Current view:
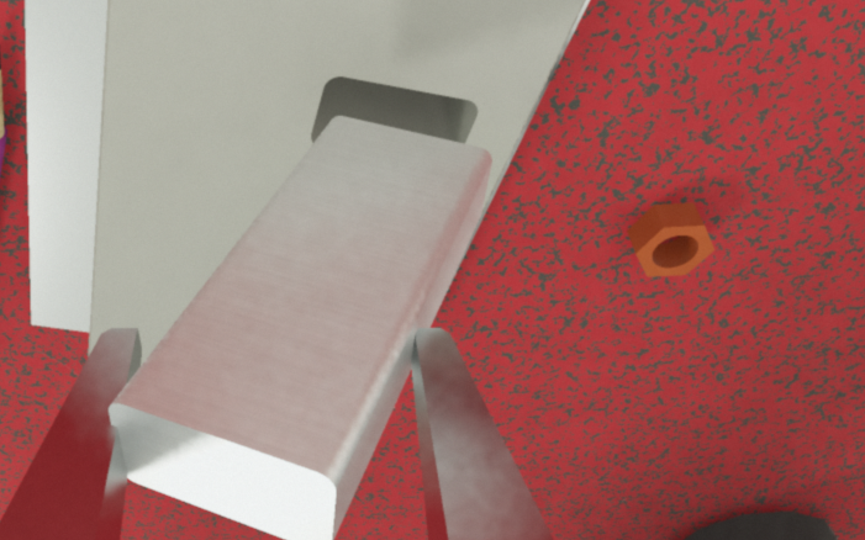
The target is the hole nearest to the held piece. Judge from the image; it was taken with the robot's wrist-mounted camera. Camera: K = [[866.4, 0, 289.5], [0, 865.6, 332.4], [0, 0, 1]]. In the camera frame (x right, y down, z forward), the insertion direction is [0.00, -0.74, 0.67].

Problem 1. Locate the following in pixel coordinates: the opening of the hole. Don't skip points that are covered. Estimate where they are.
(393, 125)
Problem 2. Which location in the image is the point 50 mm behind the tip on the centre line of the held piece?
(240, 443)
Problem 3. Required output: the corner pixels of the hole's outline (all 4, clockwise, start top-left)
(327, 73), (482, 102), (453, 171), (307, 146)
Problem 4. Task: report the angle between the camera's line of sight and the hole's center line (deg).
35 deg
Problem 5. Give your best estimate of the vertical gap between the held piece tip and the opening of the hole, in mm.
15.4 mm
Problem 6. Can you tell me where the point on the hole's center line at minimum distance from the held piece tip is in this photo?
(402, 192)
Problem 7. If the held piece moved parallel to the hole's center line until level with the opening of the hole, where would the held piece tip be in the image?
(395, 102)
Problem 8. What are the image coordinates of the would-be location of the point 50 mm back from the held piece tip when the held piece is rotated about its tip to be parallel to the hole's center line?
(453, 505)
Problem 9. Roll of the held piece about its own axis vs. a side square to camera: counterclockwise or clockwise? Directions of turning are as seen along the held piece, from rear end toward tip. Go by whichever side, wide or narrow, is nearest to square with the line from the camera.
Counterclockwise
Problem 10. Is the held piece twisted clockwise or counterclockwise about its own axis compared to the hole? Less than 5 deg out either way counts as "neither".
Counterclockwise
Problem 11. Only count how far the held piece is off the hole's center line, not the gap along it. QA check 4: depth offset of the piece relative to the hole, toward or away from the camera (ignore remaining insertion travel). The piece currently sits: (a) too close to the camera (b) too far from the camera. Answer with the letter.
a
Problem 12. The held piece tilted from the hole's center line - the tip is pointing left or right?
Right
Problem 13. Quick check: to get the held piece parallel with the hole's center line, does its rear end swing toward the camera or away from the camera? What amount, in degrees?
Away, 10 deg
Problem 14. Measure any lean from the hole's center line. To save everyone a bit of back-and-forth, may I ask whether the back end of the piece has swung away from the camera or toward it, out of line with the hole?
Toward
